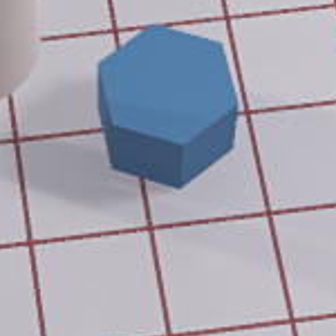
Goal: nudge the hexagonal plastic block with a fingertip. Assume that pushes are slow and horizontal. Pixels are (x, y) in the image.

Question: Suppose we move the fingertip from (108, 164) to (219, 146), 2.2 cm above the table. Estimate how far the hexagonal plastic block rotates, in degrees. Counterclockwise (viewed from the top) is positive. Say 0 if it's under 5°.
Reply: 26
